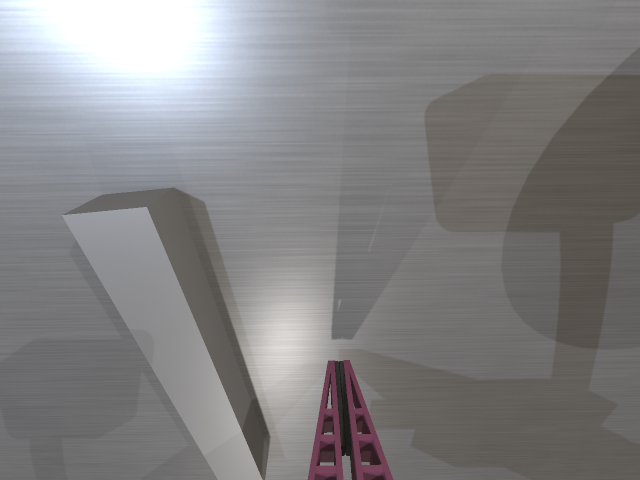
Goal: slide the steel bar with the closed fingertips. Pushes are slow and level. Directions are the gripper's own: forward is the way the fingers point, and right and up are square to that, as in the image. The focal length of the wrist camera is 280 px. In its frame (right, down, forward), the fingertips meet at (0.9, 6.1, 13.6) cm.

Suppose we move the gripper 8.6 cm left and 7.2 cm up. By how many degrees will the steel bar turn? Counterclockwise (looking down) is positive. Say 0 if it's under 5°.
15
